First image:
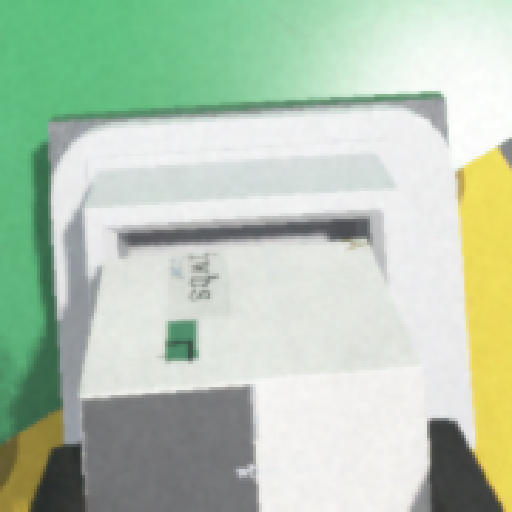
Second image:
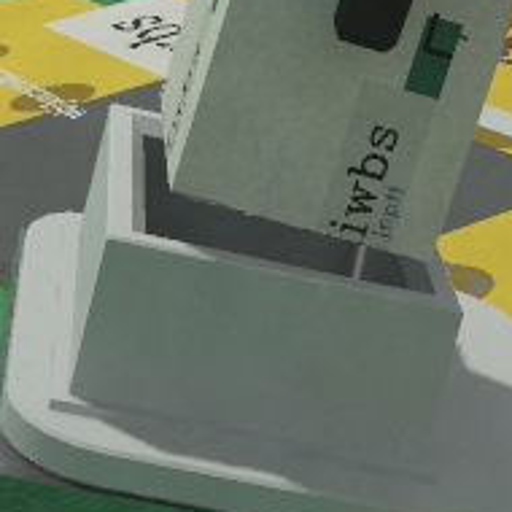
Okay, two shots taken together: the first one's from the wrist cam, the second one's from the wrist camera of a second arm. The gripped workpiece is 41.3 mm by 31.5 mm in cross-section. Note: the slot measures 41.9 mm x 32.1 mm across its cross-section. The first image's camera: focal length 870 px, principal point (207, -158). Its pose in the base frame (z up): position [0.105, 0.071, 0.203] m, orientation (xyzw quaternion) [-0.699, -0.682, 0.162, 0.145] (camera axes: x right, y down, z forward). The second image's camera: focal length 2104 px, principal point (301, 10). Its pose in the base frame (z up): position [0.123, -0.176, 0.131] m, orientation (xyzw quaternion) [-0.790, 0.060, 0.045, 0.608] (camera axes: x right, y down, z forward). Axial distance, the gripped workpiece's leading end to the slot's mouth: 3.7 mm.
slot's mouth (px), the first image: (249, 330)
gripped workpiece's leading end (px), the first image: (242, 347)
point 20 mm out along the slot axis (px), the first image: (256, 405)
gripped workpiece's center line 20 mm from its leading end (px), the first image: (252, 434)
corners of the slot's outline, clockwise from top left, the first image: (114, 238), (371, 222), (385, 424), (126, 440)
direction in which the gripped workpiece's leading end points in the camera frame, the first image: [-0.02, -0.01, 1.00]
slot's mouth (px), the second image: (273, 197)
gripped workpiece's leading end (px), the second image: (285, 174)
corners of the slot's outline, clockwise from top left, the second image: (146, 120), (377, 171), (418, 286), (149, 229)
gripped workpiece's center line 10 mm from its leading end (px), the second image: (309, 100)
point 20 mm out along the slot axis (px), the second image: (312, 47)
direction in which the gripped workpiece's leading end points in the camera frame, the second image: [-0.30, 0.94, 0.19]
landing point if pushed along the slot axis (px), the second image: (278, 202)
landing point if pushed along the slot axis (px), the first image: (241, 334)
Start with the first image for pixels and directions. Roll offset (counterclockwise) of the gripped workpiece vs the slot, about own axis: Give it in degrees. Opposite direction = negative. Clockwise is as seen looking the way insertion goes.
0
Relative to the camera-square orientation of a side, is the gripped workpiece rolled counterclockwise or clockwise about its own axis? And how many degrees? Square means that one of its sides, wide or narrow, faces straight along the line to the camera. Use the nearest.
2° clockwise
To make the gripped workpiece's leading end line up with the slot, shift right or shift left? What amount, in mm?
1 mm right
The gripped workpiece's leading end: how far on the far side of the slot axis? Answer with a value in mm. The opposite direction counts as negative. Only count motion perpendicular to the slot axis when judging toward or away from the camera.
1
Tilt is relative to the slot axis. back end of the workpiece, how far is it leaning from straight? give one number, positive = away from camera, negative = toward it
+3°
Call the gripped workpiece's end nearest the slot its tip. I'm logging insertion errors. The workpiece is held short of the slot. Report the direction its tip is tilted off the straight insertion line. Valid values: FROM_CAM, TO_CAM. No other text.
TO_CAM
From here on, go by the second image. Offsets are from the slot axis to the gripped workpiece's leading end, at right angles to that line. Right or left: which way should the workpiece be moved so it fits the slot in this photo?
left
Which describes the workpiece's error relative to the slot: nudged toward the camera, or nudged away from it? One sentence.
It's nudged toward the camera.
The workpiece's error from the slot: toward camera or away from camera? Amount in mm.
Toward camera, 1 mm.
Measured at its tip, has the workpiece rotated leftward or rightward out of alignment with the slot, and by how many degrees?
Leftward, 3°
